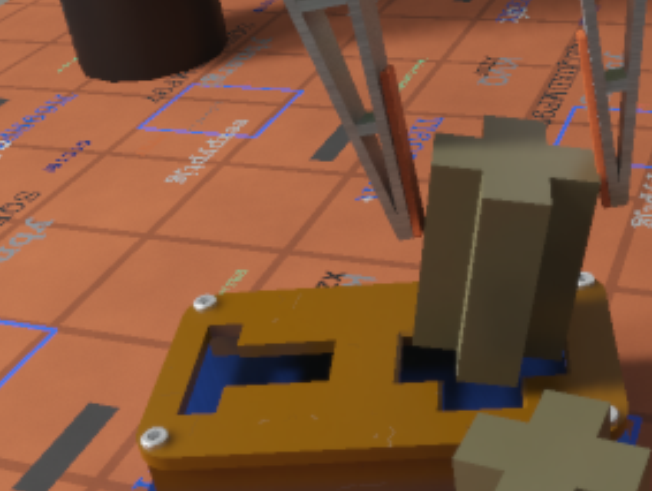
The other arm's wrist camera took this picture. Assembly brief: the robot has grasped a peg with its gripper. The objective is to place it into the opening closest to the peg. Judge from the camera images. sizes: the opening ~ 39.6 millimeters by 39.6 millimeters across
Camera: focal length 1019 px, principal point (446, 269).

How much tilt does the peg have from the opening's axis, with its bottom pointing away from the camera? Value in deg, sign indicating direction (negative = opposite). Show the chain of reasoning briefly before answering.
If it were straight, the peg would be seen about 53° from end-on
It's seen about 51° from end-on
Its tail end leans 53 - 51 = 2° nearer to the camera, so its bottom points further from the camera
So: +2

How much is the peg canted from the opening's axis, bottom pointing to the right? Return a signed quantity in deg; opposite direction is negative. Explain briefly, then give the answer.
Bottom at (487, 334)
30 mm back along its center line: (503, 230)
If it were straight, that would be at (478, 226)
The difference has a component of 24.9 px to the right
At about 4.52 px/mm, that's 24.9 / 4.52 = 5.5 mm
Its tail end leans asin(5.5 / 30) = 11° that way, so its bottom points to the left
So: -11

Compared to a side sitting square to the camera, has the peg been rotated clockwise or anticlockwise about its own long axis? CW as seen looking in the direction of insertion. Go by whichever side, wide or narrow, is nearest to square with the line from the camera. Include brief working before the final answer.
Across its bottom, its midline runs from (414, 326) to (559, 341)
Square to the camera, that would run from (414, 322) to (559, 346)
So it's rolled about 5° anticlockwise
So: Anticlockwise

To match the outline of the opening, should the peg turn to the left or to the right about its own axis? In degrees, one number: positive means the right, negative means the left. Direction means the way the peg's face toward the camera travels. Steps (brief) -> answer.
Across its bottom, its midline runs from (414, 326) to (559, 341)
Matched to the opening, that would run from (413, 327) to (559, 340)
So it's rolled about 1° to the left
So: +1
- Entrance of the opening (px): (481, 351)
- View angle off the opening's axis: 52°
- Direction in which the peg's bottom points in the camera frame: [-0.10, 0.80, 0.59]
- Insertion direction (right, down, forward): [0.09, 0.83, 0.55]
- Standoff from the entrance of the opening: 5.2 mm
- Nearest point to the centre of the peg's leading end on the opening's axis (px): (480, 334)
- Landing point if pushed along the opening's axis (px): (488, 351)
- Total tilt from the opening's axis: 11°
